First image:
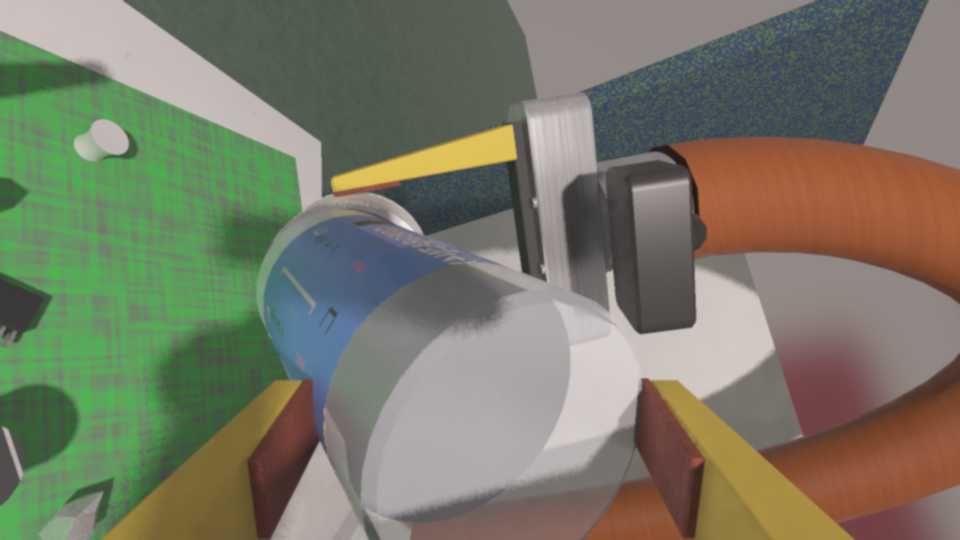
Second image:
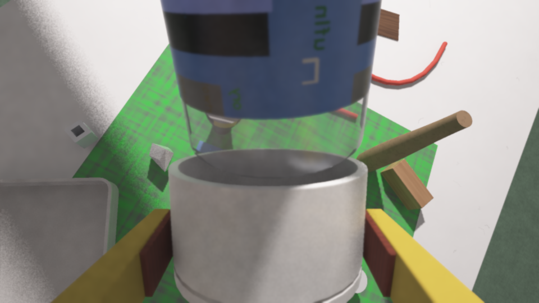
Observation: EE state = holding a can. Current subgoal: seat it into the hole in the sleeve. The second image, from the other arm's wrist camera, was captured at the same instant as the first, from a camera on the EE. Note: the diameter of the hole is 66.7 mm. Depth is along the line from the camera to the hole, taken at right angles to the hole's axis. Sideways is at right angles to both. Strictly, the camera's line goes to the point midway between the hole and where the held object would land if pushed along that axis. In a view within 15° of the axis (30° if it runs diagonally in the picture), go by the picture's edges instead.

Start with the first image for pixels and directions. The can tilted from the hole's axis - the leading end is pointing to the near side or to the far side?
Far side

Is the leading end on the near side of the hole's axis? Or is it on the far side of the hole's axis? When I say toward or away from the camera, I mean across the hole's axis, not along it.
Near side

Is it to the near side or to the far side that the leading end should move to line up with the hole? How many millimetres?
Far side, 1.3 mm

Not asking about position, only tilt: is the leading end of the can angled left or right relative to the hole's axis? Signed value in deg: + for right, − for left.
-19

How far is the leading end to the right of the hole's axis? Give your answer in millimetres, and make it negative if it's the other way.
-3.5

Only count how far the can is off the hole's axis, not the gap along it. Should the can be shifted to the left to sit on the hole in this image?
No
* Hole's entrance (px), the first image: (350, 285)
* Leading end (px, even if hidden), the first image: (340, 287)
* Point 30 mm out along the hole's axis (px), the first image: (343, 307)
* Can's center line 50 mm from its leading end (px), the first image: (381, 323)
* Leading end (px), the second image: (275, 133)
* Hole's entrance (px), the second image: (268, 162)
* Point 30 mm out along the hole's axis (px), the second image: (268, 82)
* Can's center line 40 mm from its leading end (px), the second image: (271, 20)
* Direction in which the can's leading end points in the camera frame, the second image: [0.04, 0.86, 0.51]
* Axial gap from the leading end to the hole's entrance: 11.0 mm
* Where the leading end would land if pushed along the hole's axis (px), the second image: (275, 161)
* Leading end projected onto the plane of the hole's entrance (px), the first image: (343, 280)
